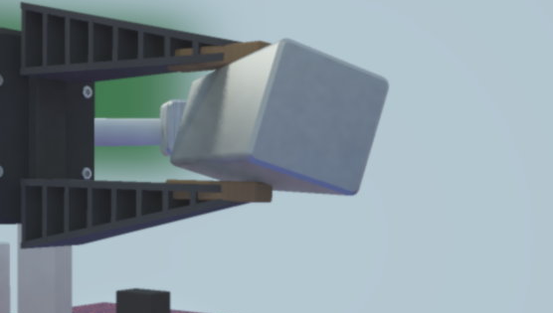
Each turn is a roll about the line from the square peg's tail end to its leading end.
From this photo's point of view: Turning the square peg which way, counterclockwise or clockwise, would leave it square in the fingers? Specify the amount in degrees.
16° counterclockwise
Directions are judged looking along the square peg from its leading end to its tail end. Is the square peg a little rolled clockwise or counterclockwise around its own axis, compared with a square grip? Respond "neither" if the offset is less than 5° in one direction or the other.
clockwise
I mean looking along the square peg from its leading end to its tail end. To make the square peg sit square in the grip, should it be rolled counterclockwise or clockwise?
counterclockwise
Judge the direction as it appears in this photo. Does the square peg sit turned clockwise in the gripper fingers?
yes
